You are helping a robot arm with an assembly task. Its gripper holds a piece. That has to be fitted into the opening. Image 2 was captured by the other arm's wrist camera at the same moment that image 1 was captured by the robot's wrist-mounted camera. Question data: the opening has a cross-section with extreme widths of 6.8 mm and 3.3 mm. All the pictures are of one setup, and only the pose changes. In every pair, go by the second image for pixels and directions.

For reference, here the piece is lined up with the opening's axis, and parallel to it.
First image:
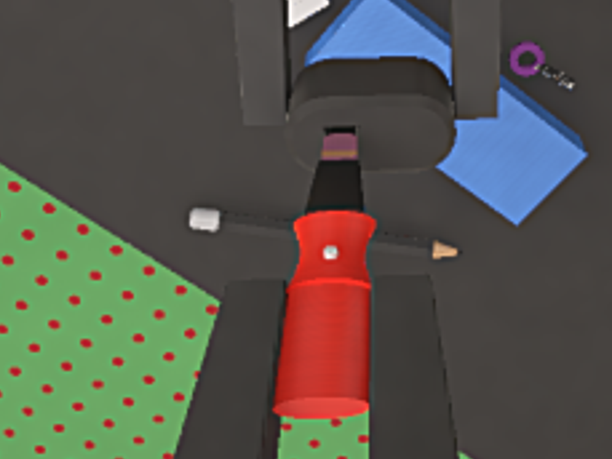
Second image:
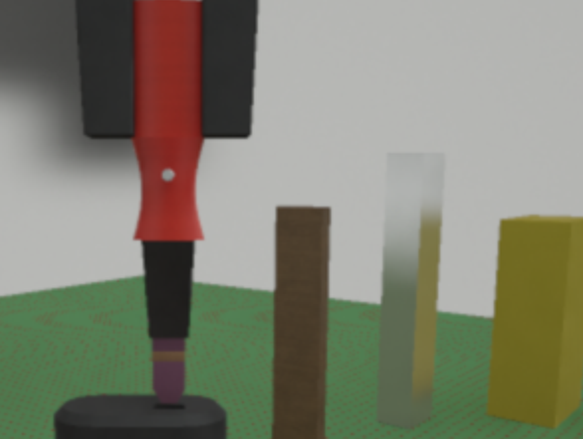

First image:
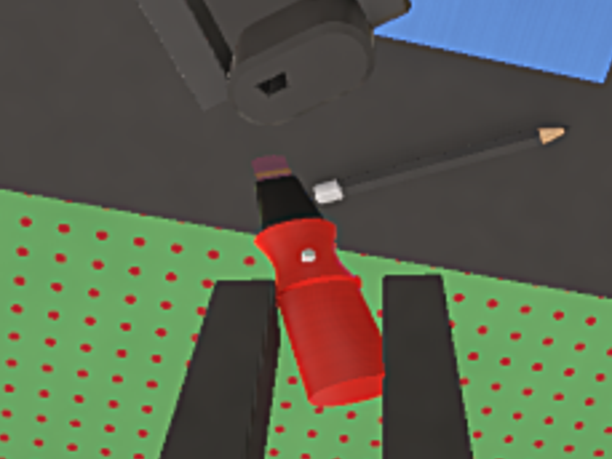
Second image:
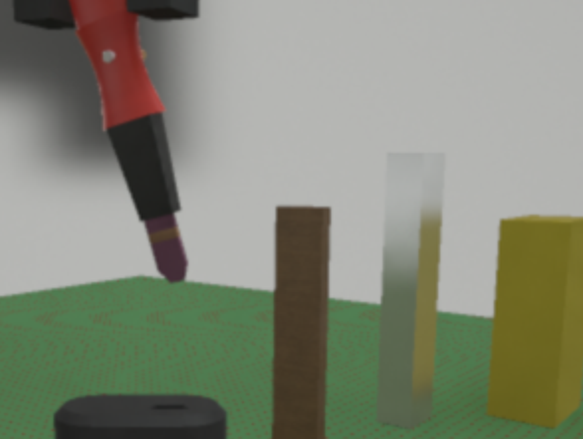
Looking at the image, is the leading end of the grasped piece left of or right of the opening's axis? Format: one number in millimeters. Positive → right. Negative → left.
2

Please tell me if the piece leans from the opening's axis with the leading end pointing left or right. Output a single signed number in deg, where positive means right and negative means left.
15

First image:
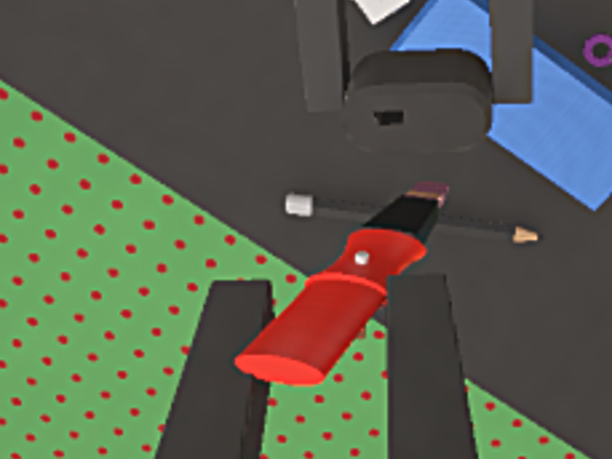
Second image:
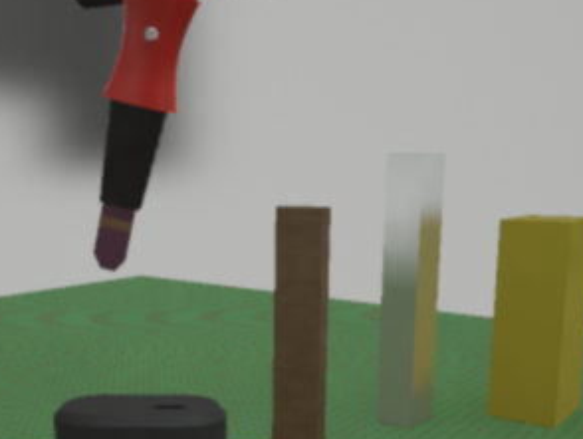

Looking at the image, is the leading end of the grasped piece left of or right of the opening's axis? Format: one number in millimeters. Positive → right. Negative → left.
-11

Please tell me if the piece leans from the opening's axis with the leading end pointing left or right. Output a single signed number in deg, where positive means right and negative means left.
-12

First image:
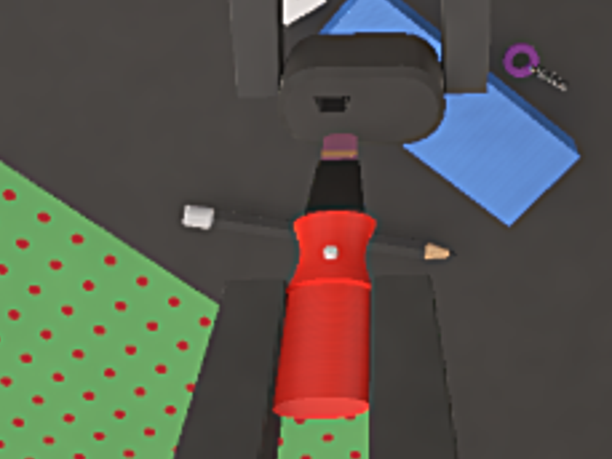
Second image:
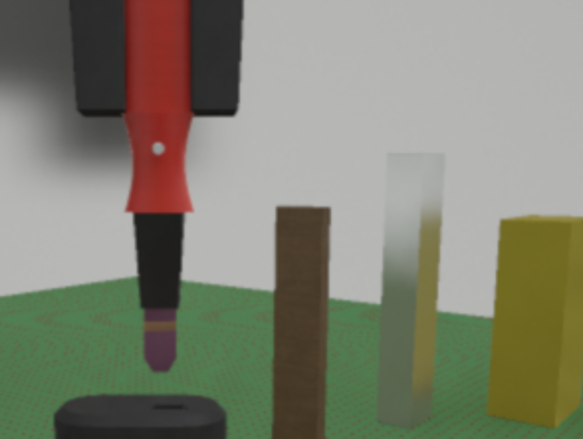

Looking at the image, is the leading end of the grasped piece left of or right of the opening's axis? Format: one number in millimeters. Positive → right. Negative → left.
-2

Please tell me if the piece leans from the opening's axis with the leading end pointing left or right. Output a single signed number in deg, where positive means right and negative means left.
0

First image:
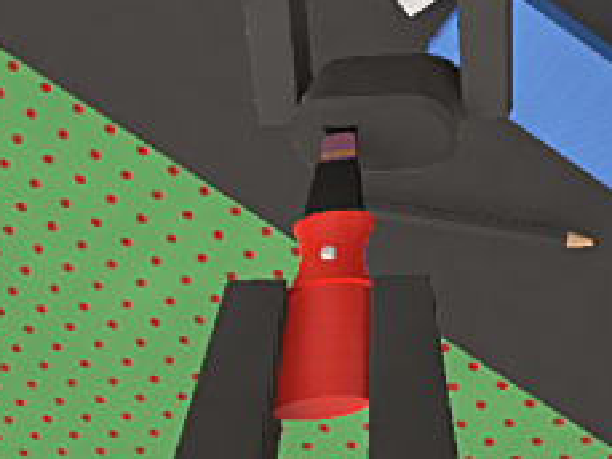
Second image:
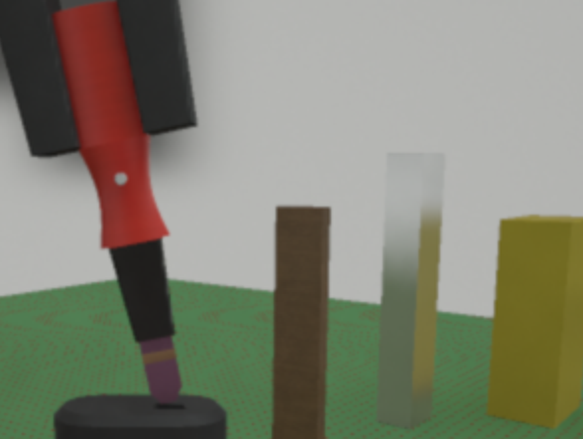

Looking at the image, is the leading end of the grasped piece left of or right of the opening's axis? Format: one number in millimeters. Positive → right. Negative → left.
0

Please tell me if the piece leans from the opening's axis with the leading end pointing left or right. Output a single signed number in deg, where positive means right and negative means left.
11
